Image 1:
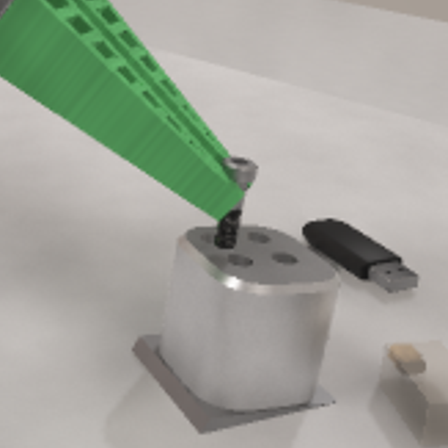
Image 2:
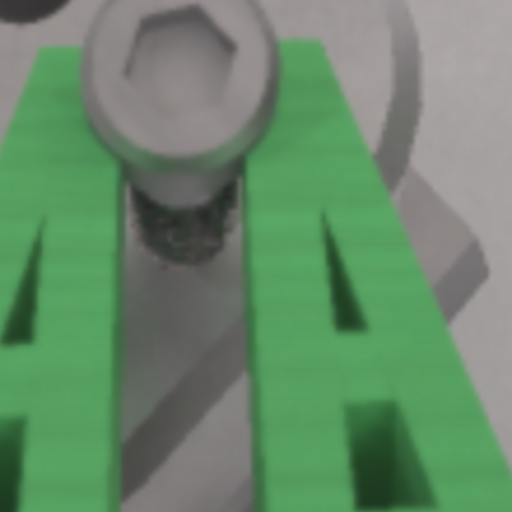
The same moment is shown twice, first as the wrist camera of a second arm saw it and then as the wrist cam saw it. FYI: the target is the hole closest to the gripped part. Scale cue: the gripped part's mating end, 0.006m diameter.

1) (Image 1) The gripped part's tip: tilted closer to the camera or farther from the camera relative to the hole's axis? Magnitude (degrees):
0 degrees
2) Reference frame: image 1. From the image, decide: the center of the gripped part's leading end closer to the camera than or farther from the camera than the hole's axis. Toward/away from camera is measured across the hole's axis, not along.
Farther
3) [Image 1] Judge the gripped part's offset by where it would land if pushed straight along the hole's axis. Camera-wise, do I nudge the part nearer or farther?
nearer
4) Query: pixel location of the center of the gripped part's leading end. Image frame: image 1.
[224, 246]
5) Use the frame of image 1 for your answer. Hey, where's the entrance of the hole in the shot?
[238, 260]
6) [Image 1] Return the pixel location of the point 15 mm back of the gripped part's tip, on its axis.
[234, 192]
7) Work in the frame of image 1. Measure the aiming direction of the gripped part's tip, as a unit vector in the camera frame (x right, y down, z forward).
[-0.15, 0.93, 0.33]
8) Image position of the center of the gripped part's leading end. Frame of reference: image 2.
[182, 211]
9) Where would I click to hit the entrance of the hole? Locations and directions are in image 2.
[180, 139]
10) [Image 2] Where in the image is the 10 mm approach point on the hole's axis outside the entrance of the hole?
[180, 79]
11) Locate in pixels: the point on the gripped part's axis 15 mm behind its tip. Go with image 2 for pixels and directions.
[181, 120]
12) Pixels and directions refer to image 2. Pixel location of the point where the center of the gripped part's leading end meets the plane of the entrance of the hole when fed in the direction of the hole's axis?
[182, 226]
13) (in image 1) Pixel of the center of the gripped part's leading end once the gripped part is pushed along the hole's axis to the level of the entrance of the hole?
[222, 256]
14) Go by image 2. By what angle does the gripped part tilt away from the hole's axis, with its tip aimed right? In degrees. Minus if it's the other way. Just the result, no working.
0
